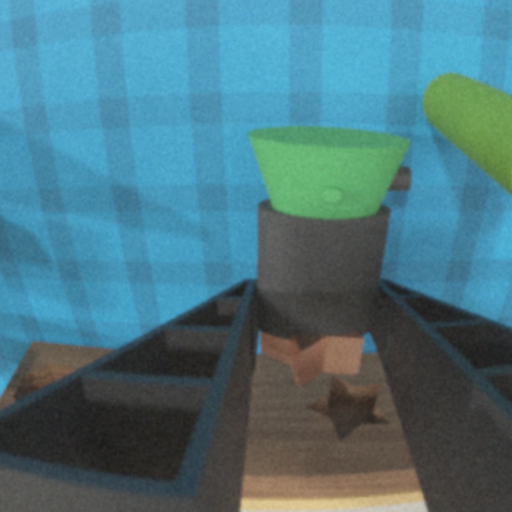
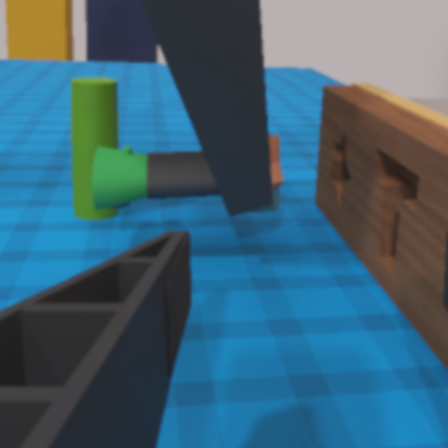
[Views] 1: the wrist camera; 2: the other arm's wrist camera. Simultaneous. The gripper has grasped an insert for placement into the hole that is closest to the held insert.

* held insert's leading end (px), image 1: [311, 354]
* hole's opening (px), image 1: [350, 405]
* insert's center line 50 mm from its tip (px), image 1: [325, 208]
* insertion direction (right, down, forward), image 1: [0.01, 0.89, 0.45]
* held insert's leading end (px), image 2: [276, 169]
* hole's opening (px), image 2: [338, 166]
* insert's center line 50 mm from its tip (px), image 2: [149, 175]
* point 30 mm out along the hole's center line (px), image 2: [270, 167]
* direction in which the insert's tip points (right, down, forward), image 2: [0.99, -0.04, 0.14]
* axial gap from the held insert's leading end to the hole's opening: 30.8 mm
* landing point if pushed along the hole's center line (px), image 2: [350, 169]
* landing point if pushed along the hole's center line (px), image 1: [308, 413]
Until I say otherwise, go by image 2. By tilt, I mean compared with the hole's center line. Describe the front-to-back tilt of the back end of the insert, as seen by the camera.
Leaning away from the camera
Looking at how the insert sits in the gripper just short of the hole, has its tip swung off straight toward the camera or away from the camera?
Its tip has swung 3° toward the camera.
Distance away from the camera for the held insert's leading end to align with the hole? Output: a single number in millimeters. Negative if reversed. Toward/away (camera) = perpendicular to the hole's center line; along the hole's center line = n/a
16.0
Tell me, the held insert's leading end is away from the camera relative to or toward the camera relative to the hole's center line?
toward
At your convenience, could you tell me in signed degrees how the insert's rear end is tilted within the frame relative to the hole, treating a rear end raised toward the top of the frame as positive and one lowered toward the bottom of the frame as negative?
-2°
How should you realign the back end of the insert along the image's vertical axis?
Tilt it up
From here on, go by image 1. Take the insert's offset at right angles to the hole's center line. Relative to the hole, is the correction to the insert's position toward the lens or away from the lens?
Away from the lens
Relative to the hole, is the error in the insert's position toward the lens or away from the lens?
Toward the lens
